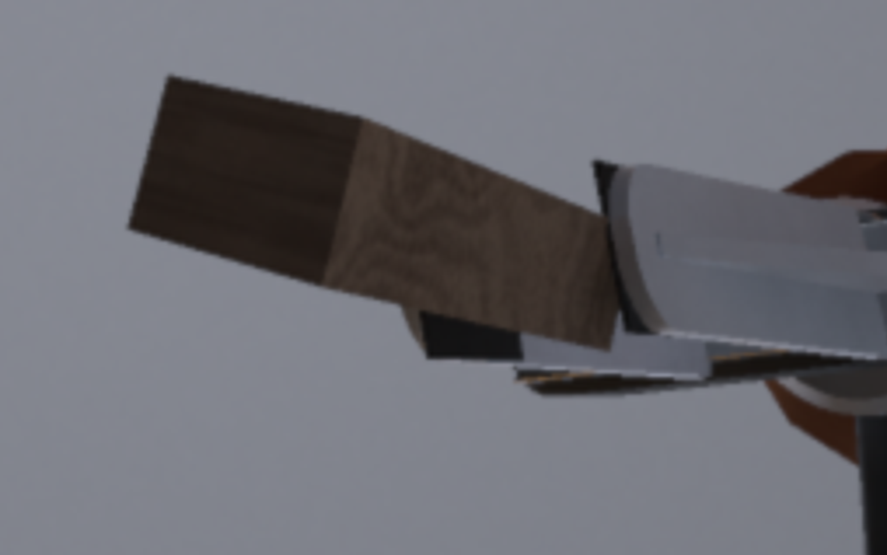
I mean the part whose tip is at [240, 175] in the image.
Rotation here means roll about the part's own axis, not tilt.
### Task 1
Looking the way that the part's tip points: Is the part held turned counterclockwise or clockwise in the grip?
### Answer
counterclockwise
